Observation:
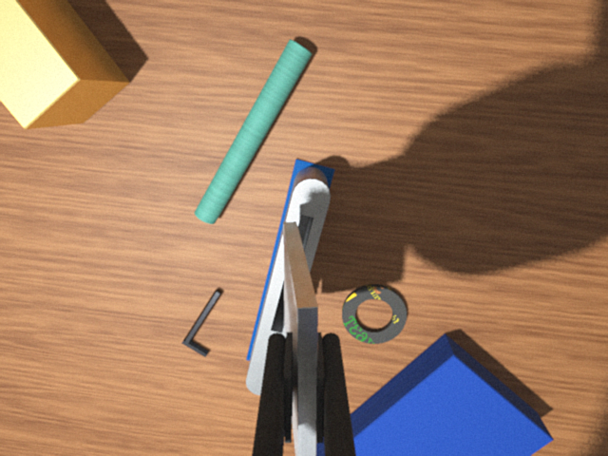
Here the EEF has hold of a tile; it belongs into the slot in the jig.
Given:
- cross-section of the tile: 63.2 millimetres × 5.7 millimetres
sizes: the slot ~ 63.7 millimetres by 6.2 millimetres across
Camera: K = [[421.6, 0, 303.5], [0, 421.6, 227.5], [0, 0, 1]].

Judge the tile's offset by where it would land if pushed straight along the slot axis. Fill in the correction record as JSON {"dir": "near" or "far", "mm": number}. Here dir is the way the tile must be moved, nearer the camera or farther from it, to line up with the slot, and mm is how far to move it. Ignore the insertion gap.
{"dir": "far", "mm": 1.6}
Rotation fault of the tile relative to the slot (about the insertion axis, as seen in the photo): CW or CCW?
CCW
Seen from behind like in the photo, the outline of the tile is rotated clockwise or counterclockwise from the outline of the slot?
counterclockwise
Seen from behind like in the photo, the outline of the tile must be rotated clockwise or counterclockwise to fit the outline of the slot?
clockwise
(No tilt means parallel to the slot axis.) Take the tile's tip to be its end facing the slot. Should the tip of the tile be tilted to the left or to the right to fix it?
The tip should be tilted to the right.
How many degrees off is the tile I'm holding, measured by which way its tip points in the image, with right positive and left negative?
-6°
